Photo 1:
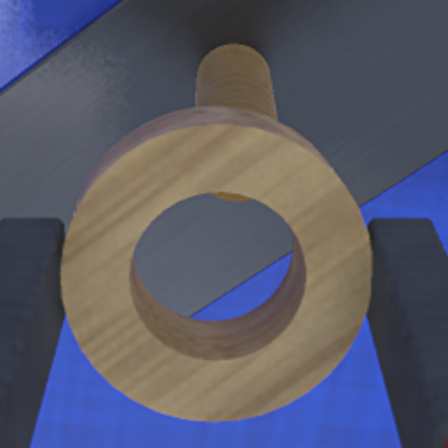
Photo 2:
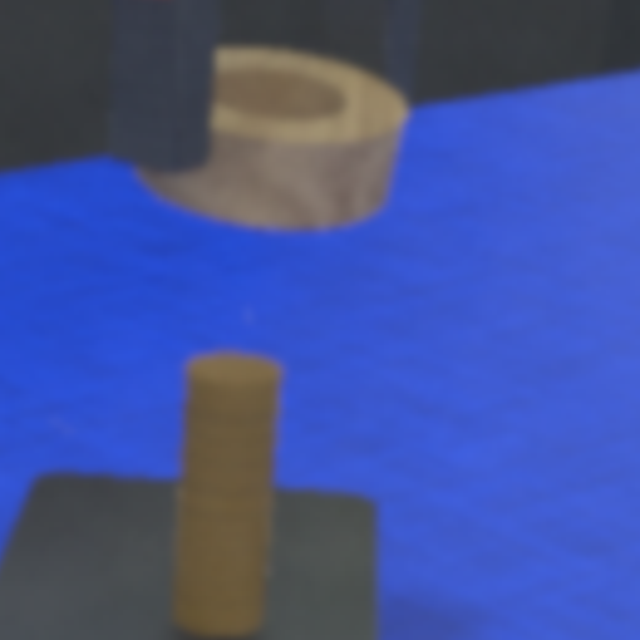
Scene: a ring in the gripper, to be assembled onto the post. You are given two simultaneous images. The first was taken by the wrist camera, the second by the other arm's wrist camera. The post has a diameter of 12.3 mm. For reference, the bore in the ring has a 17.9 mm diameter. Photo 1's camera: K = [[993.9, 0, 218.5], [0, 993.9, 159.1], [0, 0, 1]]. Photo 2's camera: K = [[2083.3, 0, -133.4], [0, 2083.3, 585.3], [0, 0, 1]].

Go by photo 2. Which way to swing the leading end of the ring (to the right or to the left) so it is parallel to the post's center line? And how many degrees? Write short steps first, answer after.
Leading end at (259, 178)
10 mm back along its center line: (273, 101)
If it were straight, that would be at (265, 97)
The difference has a component of 8.2 px to the right
At about 8.36 px/mm, that's 8.2 / 8.36 = 1.0 mm
Its rear end leans asin(1.0 / 10) = 6° that way, so its leading end points to the left
Answer: right, 6 degrees
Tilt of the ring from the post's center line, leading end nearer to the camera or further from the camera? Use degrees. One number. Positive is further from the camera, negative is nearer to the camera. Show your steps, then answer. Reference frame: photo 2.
If it were straight, the ring would be seen about 77° from end-on
It's seen about 68° from end-on
Its rear end leans 77 - 68 = 9° nearer to the camera, so its leading end points further from the camera
Answer: 9
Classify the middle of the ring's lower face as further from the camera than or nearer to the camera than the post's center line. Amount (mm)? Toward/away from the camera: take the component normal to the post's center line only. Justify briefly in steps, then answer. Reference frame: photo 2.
Photo 2: leading end at (259, 178), post at (233, 367)
Photo 1: leading end at (212, 245), post at (237, 159)
Let g be the gap along the axis, d the offset away from photo 2's camera, and s the offset to the right in photo 2
s ≈ 1.5 mm
In photo 2 it looks 23.4 mm out along the axis: 0.95 g + 0.31 d = 23.4
In photo 1 it looks -3.3 mm across the axis (right is positive): -0.81 d - 0.58 s = -3.3
Solving: g = 23.7 mm, d = 3.0 mm
Answer: further, 3.0 mm
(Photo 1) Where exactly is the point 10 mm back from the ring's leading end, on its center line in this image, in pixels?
(217, 274)
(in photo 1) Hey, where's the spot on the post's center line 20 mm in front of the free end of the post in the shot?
(241, 225)
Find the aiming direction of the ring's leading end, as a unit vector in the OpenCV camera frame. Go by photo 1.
[-0.06, -0.22, 0.97]
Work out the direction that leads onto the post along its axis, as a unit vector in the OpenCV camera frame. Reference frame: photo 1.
[0.00, -0.38, 0.93]
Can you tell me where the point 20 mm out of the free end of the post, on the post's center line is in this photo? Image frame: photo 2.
(244, 212)
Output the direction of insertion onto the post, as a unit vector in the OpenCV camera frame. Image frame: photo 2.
[0.01, 0.91, 0.41]
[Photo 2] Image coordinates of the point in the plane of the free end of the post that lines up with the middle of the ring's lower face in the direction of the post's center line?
(246, 360)
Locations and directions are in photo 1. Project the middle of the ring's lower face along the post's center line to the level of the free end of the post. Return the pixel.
(213, 164)
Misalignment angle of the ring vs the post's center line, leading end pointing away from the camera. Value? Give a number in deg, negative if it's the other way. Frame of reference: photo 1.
10
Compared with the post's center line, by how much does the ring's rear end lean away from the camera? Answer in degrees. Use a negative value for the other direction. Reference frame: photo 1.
-10
